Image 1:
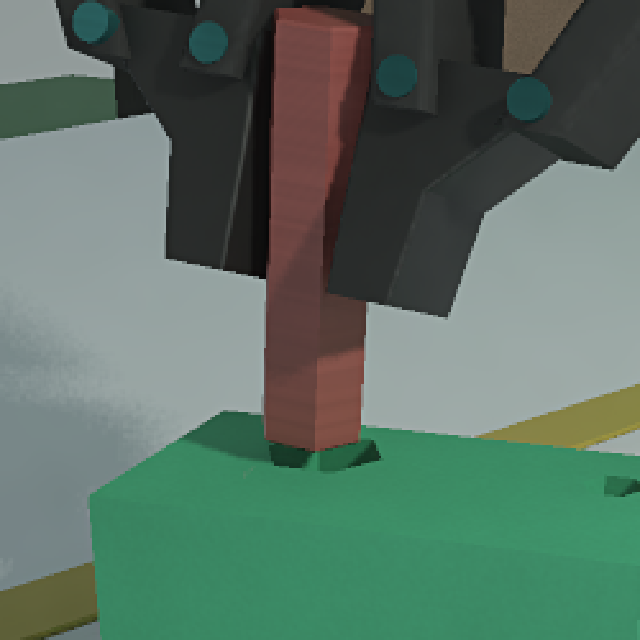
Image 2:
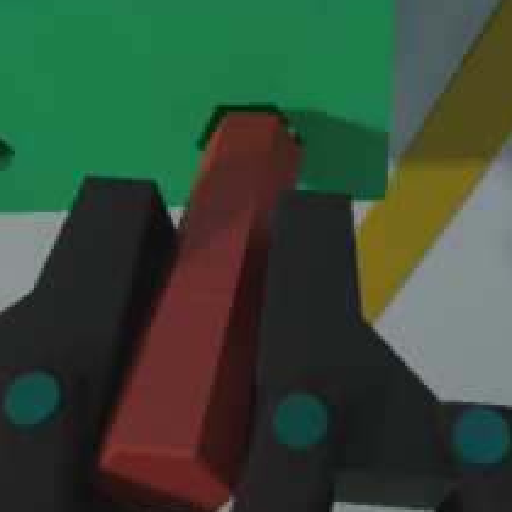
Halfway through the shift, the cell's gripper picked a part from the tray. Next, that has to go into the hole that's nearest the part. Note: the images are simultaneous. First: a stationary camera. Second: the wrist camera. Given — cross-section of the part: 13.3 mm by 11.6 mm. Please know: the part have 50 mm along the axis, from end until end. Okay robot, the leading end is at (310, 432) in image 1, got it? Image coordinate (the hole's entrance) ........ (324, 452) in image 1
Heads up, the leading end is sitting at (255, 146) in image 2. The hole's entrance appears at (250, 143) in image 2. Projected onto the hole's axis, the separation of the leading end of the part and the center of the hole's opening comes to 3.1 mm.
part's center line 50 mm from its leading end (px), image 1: (327, 16)
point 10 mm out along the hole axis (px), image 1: (321, 375)
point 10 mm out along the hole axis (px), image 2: (246, 190)
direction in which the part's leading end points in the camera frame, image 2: [0.08, -0.64, 0.77]
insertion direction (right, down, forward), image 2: [-0.02, -0.67, 0.74]
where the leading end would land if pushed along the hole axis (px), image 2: (256, 133)
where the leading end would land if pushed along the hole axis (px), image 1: (311, 456)
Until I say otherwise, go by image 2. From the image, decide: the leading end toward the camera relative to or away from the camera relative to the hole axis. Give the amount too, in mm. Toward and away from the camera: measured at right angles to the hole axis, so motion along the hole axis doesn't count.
toward, 1.9 mm
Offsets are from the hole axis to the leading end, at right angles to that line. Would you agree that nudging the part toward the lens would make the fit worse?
Yes
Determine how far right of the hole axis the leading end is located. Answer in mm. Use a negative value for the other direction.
0.7
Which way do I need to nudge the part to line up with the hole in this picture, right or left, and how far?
Left, 0.7 mm
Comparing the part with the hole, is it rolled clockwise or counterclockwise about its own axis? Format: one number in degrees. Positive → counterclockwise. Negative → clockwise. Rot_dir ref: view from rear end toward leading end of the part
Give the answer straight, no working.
-3
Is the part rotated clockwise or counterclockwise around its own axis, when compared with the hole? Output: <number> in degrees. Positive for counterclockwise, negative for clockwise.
-3
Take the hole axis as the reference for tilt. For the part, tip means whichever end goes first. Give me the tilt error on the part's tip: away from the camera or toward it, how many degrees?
Away from the camera, 2°
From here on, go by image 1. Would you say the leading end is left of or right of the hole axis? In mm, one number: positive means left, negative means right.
1.7
